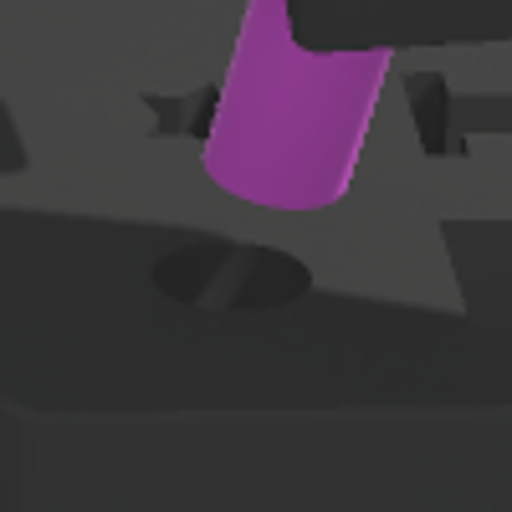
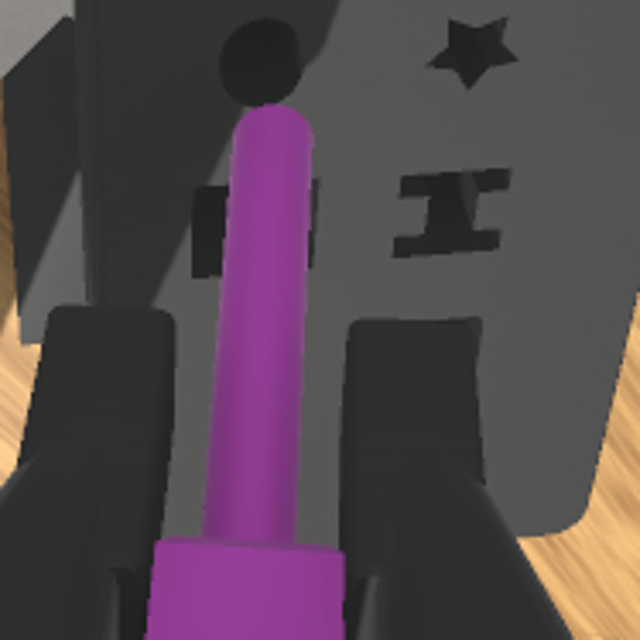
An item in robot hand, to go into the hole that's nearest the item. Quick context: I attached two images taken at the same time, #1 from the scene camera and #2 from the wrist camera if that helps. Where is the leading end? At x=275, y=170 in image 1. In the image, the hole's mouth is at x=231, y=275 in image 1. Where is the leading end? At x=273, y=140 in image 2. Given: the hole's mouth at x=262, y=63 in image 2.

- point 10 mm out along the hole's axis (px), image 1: x=241, y=116
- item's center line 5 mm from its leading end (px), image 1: x=297, y=100
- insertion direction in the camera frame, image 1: [-0.04, 0.92, 0.39]
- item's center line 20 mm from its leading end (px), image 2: x=258, y=368
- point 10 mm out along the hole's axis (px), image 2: x=281, y=148
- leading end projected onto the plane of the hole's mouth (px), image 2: x=260, y=84
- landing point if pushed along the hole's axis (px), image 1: x=268, y=276

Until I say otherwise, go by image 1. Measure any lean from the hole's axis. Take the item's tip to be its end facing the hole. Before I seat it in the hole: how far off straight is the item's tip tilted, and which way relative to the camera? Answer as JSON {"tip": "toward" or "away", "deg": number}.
{"tip": "away", "deg": 9}

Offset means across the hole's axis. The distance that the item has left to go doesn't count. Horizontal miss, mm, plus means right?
2.0 mm

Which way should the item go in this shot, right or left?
It should go left.

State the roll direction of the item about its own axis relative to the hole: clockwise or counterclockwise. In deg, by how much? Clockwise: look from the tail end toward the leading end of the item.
2° clockwise

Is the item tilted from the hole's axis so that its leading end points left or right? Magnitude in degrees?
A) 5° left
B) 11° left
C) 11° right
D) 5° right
B

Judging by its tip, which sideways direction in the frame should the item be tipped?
Right

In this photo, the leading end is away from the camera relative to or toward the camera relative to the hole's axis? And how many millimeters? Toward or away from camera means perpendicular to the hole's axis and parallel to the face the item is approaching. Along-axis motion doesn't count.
0.3 mm away

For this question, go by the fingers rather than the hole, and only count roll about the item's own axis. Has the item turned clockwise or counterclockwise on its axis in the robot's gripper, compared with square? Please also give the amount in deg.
3° clockwise
